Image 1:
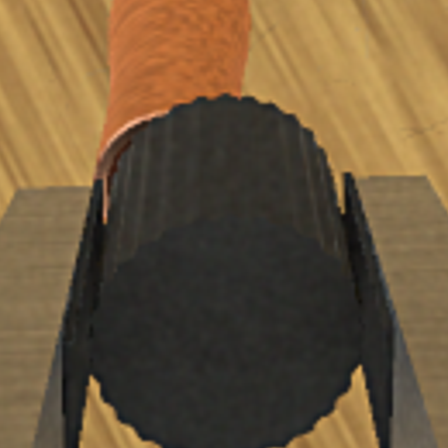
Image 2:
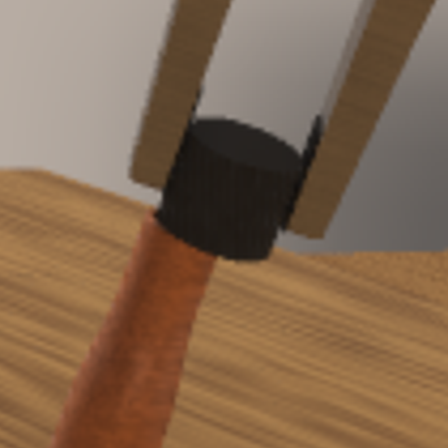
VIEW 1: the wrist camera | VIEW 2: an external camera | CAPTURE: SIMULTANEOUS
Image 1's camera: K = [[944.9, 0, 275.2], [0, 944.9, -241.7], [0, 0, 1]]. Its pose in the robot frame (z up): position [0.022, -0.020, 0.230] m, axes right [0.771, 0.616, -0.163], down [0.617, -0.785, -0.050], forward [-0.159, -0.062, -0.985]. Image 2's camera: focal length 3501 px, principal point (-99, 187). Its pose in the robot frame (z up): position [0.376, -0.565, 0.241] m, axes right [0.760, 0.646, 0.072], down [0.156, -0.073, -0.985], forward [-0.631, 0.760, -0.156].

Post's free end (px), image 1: (170, 184)
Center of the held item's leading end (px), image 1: (223, 197)
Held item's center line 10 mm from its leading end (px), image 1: (225, 270)
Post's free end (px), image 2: (185, 224)
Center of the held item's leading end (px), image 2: (213, 233)
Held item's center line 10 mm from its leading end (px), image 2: (232, 183)
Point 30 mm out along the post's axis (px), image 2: (241, 70)
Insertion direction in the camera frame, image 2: [-0.29, 0.89, 0.34]
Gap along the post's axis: 0.4 mm
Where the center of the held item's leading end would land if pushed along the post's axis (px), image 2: (212, 235)
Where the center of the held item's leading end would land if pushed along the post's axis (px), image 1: (223, 194)
